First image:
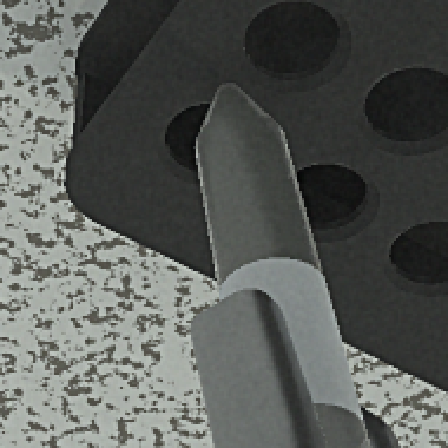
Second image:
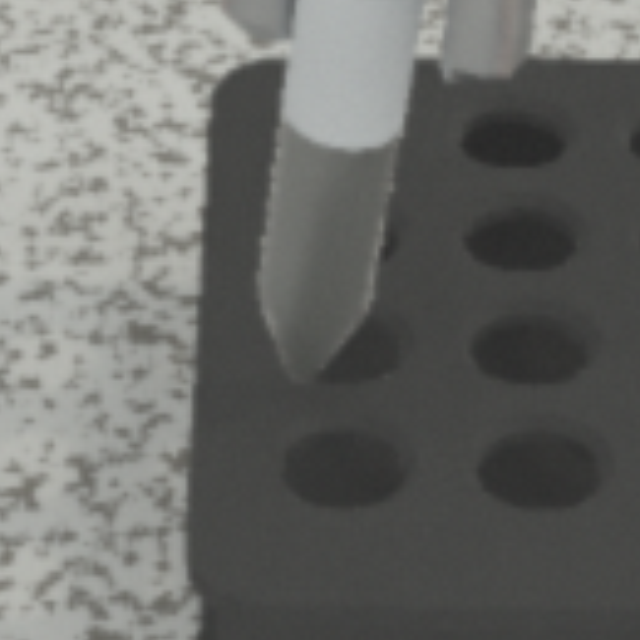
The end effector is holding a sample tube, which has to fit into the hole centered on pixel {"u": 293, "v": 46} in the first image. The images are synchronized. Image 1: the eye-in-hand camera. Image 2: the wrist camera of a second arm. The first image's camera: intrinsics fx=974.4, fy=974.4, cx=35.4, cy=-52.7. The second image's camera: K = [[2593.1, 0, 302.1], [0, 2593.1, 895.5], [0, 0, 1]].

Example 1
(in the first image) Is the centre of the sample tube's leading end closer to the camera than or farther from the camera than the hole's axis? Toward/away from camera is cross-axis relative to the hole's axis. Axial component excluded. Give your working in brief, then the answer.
The first image: tip at (227, 90), hole at (293, 46)
The second image: tip at (300, 374), hole at (342, 338)
Let g be the gap along the axis, d the offset away from the first image's camera, and s the offset to the right in the first image
s ≈ -10.0 mm
In the first image it looks 4.1 mm out along the axis: 0.57 g + 0.82 d + 0.05 s = 4.1
In the second image it looks -3.9 mm out along the axis: 0.8 g - 0.43 d + 0.42 s = -3.9
Solving: g = 2.5 mm, d = 3.9 mm
Answer: farther
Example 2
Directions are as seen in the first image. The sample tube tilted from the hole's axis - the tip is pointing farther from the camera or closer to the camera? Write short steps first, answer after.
If it were straight, the sample tube would be seen about 37° from end-on
It's seen about 43° from end-on
Its tail end leans 43 - 37 = 6° farther from the camera, so its tip points closer to the camera
Answer: closer
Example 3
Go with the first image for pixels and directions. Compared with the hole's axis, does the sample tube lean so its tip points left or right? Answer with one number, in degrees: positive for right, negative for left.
-3
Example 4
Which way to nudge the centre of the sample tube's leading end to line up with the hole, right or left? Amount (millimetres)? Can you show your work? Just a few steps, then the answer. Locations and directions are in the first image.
Tip at (227, 90), hole at (293, 46)
Gap along the axis ≈ 2.5 mm
Pushed straight in, it lands at (226, 80)
Its miss has a component of 71.7 px left
Scale that way ≈ 7.17 px/mm
Offset = 71.7 / 7.17 = 10.0 mm
Answer: right, 10.0 mm
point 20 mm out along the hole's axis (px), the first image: (315, 137)
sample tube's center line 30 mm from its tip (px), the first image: (266, 265)
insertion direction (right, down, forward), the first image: [0.09, -0.47, 0.88]
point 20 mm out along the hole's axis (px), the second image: (345, 183)
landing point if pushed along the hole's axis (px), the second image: (300, 392)
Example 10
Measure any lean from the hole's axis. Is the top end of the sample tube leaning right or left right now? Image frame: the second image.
Right
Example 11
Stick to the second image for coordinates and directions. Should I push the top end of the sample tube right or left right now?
Left
